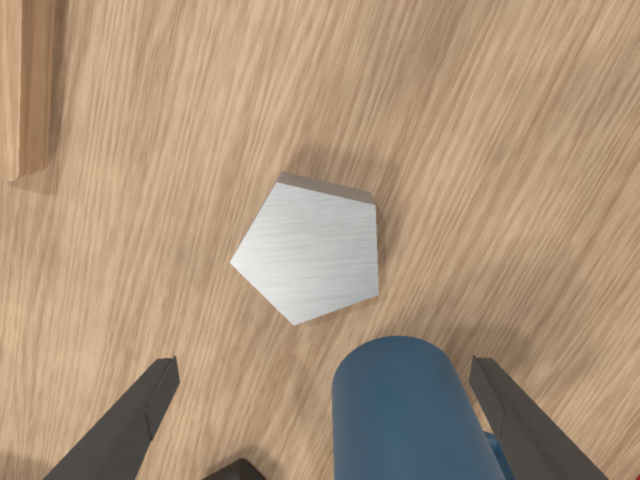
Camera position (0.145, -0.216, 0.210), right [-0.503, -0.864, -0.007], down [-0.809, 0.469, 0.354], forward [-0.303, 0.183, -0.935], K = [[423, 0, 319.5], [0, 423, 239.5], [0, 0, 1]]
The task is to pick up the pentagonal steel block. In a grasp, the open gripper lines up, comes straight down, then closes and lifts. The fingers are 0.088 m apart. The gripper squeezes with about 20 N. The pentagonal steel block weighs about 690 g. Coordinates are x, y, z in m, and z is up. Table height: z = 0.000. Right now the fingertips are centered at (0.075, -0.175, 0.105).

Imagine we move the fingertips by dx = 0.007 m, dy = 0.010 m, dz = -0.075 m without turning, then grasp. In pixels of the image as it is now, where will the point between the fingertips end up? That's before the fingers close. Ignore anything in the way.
(297, 265)

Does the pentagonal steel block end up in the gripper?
No

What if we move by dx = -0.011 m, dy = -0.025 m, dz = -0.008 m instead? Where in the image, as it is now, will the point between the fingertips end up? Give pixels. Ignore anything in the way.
(410, 344)

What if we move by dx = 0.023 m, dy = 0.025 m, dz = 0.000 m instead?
(213, 348)

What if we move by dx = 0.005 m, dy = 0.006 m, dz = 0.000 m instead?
(297, 364)

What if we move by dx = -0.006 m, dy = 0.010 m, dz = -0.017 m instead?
(308, 362)

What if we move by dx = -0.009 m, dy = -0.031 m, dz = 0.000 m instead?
(431, 347)

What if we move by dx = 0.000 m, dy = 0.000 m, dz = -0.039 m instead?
(323, 304)

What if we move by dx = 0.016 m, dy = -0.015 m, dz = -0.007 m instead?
(339, 294)
